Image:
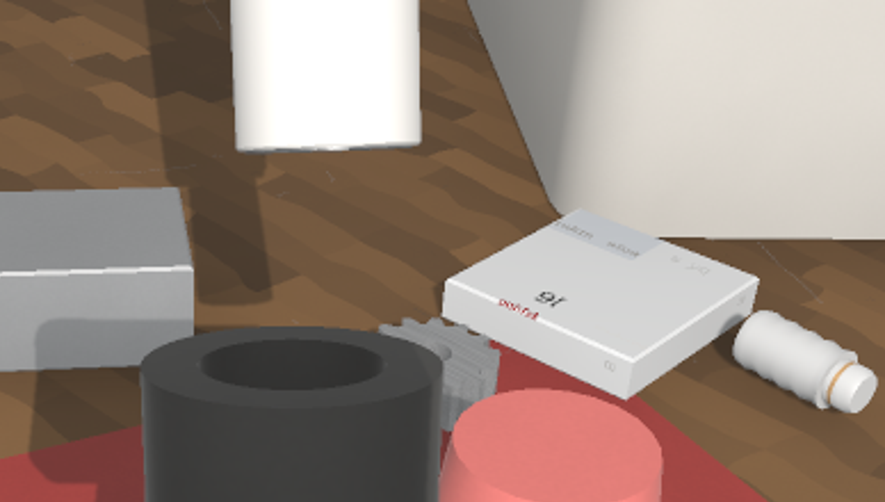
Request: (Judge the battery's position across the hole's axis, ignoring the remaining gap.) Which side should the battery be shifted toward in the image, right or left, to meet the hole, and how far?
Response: Left, 2.8 mm

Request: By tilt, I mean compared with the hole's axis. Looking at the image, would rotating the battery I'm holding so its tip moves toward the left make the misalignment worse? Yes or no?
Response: No

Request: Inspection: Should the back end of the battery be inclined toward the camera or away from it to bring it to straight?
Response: The back end should be inclined 9° toward the camera.

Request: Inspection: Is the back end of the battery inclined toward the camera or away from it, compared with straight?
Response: The back end is inclined 9° away from the camera.

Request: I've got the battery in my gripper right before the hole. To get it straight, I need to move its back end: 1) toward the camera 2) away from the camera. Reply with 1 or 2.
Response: 1
